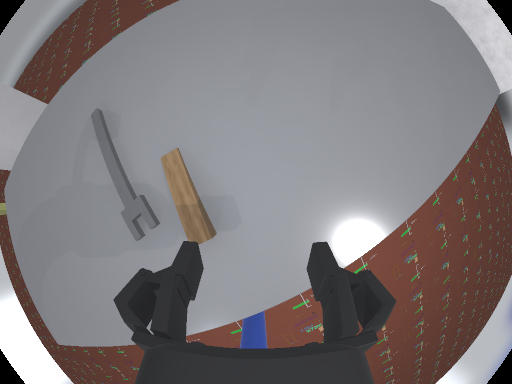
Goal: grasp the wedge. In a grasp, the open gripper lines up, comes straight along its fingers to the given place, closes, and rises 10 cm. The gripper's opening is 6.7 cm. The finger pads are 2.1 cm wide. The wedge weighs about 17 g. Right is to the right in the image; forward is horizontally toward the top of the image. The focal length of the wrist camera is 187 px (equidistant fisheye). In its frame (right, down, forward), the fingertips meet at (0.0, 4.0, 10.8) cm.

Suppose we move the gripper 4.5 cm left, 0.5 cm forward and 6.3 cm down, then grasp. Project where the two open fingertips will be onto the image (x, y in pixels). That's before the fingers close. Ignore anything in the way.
(175, 228) and (242, 231)

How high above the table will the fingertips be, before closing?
1.0 cm

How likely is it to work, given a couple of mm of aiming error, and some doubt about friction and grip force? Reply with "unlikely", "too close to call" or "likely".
likely
